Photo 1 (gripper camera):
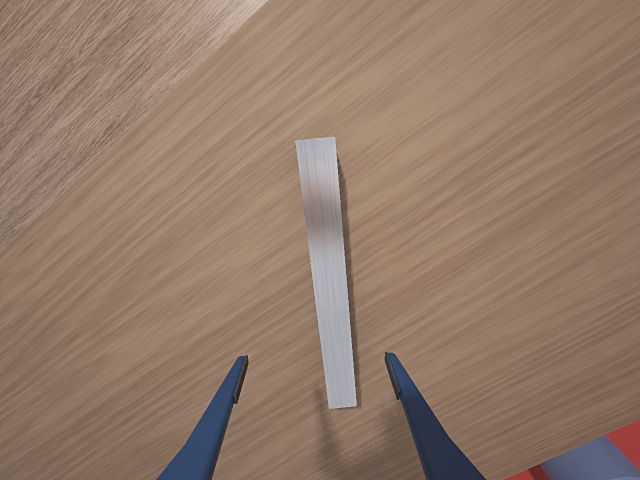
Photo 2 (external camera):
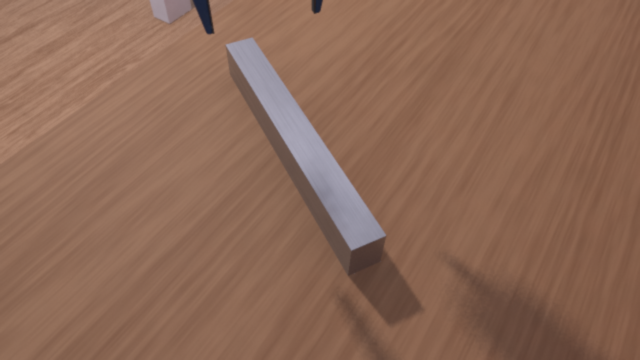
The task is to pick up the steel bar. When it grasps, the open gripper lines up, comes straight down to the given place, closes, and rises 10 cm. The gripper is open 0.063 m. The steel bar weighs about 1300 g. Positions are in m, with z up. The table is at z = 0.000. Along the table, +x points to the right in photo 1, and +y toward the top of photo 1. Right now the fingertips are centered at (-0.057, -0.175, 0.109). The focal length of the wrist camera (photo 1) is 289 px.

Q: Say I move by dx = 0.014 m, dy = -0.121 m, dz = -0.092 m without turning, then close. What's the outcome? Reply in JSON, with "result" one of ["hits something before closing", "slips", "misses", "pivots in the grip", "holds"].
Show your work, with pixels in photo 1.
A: Open fingertips: (296, 391) and (365, 389)
Their height above the table: 0.017 m
Way in: clear.
The fingers overlap it by 0.014 m from their tips.
Width at the pads: 0.024 m
Once gripped, the pads press on it head-on.
Weight: about 1300 g
Center of mass: (330, 286), 0.106 m horizontally from the middle of where it's gripped
That's more twist than the pads can resist.
Answer: {"result": "pivots in the grip"}
